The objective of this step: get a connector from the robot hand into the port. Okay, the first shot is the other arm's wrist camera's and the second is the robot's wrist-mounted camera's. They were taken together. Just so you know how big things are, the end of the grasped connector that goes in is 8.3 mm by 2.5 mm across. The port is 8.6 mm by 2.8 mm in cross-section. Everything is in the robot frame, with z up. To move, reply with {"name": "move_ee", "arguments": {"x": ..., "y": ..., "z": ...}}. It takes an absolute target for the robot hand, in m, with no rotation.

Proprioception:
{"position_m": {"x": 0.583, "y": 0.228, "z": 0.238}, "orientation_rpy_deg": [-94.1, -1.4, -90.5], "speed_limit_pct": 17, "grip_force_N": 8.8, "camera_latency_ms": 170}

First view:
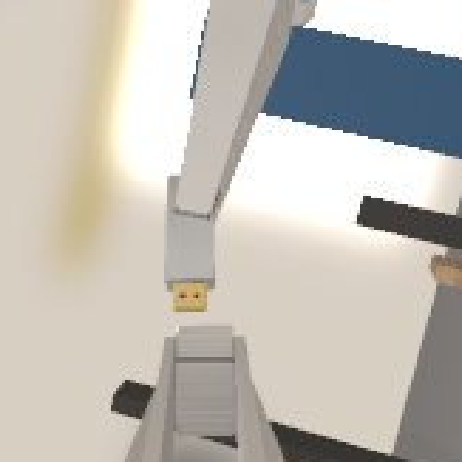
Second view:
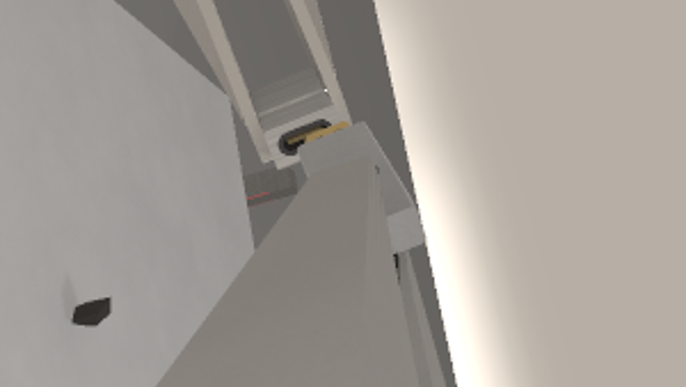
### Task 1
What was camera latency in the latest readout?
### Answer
170 ms

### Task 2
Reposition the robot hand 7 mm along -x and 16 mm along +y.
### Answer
{"name": "move_ee", "arguments": {"x": 0.576, "y": 0.244, "z": 0.238}}
